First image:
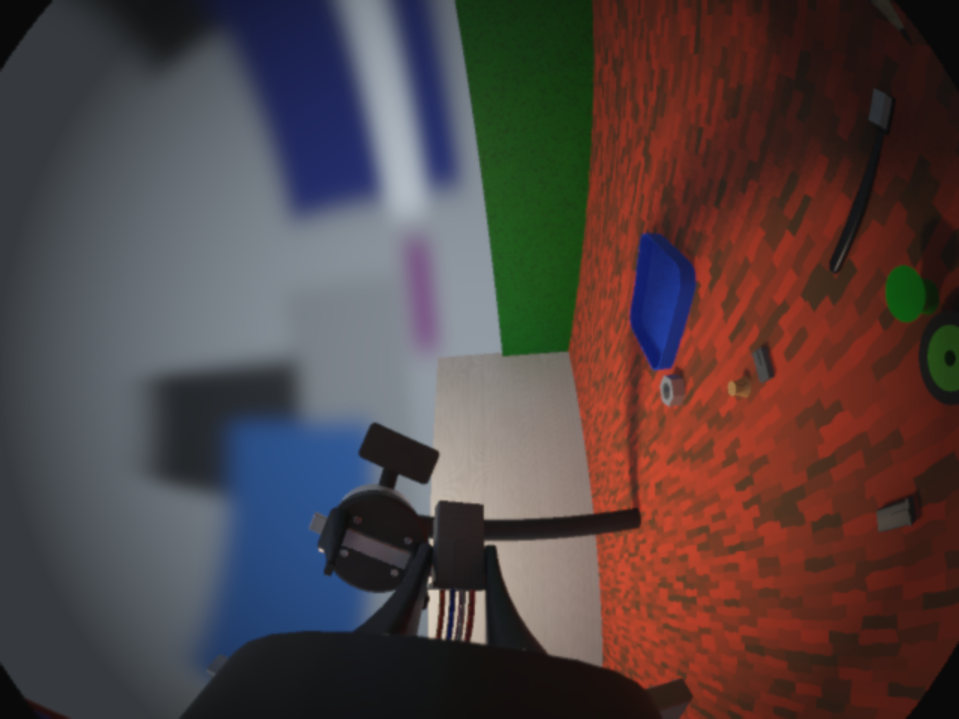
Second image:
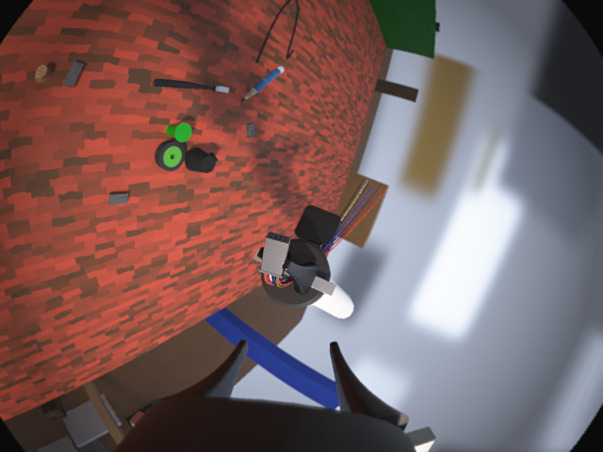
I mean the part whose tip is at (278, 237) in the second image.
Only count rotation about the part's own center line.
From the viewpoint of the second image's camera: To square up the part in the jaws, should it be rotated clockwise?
Yes
